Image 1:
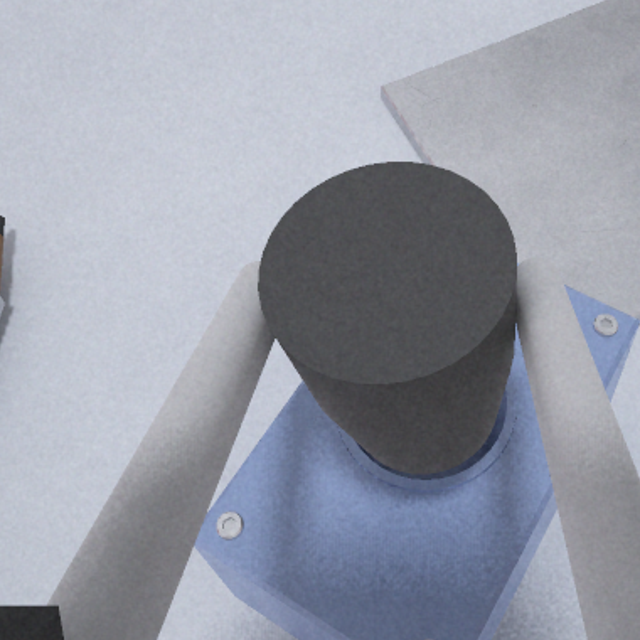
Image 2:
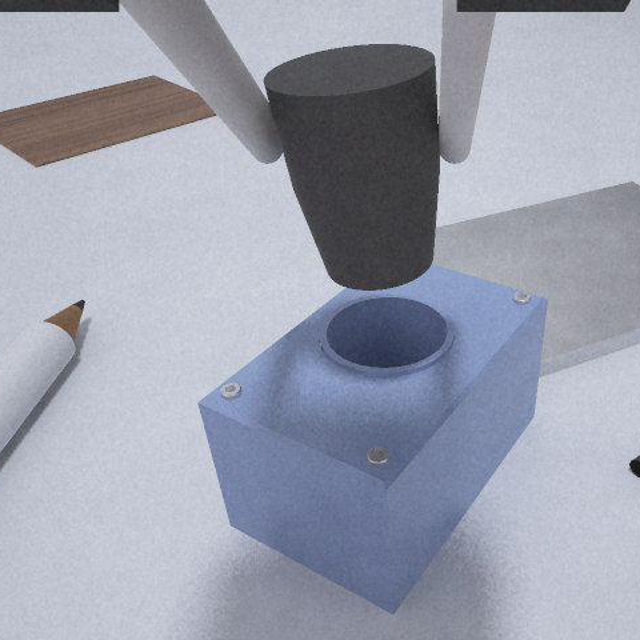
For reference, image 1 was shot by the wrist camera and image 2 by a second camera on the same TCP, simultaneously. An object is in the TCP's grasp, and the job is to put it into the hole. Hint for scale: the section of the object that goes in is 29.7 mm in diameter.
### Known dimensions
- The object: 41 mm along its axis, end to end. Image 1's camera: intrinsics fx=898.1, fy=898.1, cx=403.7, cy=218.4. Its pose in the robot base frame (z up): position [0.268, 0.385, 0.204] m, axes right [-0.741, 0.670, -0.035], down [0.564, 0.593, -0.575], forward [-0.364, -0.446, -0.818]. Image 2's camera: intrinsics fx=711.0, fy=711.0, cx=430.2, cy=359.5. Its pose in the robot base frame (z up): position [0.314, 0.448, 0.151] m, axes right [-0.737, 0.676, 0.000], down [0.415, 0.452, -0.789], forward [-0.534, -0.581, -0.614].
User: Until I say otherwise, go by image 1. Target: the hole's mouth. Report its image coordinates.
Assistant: (425, 400)
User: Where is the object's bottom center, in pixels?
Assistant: (423, 401)
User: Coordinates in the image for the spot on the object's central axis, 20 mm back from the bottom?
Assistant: (407, 342)
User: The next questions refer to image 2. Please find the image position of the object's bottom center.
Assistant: (380, 261)
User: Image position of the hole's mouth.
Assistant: (387, 330)
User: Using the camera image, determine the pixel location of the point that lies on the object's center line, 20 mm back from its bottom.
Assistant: (366, 174)
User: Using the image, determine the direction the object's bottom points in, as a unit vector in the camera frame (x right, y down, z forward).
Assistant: [0.10, 0.79, 0.61]
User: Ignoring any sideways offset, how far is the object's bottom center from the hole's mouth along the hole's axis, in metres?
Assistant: 0.0268 m
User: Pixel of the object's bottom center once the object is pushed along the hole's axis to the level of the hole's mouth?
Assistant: (385, 359)
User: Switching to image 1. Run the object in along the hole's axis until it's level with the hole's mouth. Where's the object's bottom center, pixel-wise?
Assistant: (426, 462)
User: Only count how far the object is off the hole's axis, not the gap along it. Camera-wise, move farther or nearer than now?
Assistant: Farther
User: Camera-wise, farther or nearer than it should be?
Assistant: Nearer
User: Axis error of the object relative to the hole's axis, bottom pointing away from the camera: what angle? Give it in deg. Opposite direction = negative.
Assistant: 0
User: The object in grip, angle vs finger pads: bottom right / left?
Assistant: right
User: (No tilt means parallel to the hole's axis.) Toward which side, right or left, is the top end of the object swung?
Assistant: left
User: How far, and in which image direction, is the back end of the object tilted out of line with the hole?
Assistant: 5° to the left
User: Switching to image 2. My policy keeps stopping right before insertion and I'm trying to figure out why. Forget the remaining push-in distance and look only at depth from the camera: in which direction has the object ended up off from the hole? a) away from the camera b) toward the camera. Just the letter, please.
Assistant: b
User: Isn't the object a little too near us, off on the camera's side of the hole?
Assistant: Yes
